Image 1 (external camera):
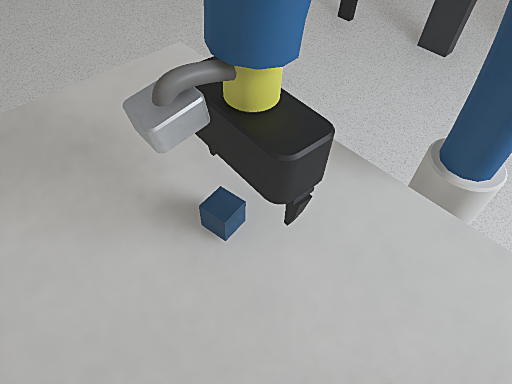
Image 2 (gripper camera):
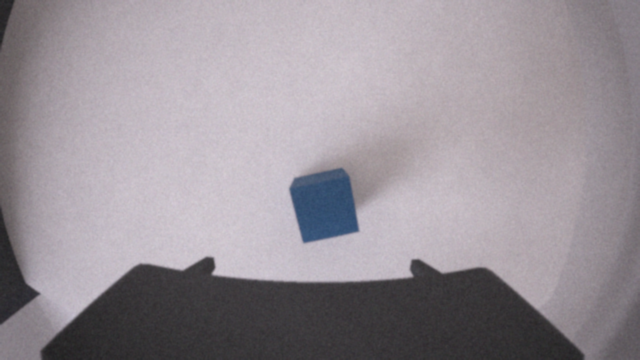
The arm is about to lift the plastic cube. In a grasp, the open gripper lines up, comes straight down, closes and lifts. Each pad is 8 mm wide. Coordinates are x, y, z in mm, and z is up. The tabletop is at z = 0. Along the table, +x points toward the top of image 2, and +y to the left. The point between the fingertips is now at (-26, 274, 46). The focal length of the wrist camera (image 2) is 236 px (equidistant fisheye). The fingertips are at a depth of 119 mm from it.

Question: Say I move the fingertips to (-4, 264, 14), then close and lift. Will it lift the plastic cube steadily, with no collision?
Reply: Yes
